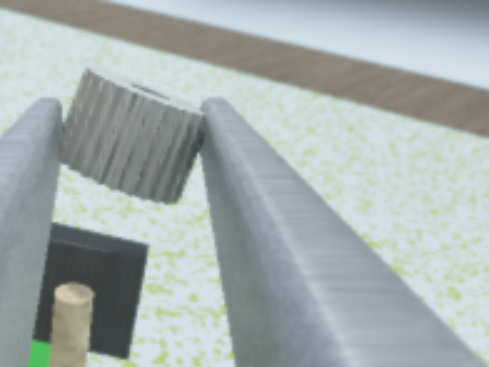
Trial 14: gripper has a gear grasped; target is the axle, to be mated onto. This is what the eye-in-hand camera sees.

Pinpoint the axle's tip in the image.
x=74, y=293
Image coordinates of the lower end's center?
x=116, y=176
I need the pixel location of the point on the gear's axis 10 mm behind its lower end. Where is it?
x=139, y=117
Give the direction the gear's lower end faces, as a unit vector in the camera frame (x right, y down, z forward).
[-0.36, 0.93, 0.05]
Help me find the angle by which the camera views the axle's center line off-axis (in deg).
60
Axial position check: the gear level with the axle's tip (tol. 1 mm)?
no
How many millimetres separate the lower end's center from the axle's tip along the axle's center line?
19.3 mm
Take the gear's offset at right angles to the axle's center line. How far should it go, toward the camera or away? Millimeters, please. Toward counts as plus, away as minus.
+3.1 mm
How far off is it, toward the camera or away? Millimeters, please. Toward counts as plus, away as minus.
-3.1 mm
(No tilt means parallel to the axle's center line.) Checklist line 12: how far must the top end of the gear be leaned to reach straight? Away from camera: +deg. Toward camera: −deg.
-10°
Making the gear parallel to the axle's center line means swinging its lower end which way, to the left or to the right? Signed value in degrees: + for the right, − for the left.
+16
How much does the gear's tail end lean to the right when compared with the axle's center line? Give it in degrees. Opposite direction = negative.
+16
